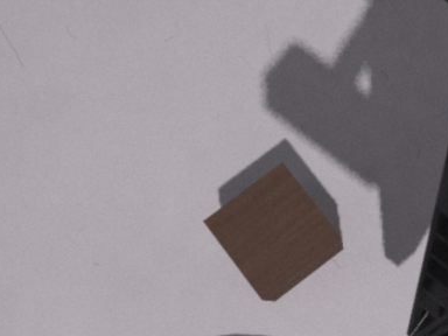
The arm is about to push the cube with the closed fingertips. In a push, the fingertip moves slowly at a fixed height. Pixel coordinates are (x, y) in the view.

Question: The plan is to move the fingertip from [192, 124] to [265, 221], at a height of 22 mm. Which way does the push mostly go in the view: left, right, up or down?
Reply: down

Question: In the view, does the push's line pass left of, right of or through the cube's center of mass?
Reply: Through it

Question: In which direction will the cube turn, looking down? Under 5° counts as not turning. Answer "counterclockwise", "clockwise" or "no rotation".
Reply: no rotation
